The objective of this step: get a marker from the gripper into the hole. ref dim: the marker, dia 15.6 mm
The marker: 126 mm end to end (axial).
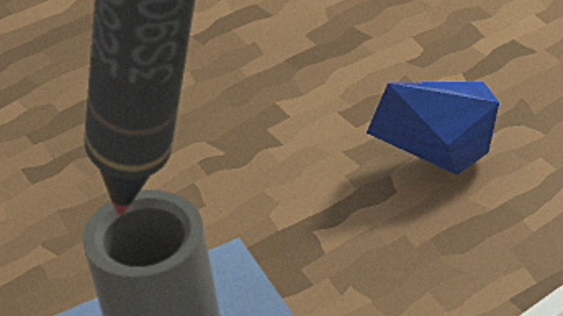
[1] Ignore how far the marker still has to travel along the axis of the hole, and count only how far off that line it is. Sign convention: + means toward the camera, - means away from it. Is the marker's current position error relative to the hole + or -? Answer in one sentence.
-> The error is +.
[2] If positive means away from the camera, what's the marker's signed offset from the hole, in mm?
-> -2.7 mm
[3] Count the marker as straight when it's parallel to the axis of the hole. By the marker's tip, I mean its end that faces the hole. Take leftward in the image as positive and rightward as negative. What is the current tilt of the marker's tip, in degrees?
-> 11°
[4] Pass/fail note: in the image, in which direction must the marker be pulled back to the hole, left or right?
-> Right
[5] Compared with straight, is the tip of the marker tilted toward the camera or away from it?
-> The tip is tilted 16° away from the camera.
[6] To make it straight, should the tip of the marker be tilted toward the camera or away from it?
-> The tip should be tilted 16° toward the camera.
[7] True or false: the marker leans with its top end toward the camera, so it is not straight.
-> True
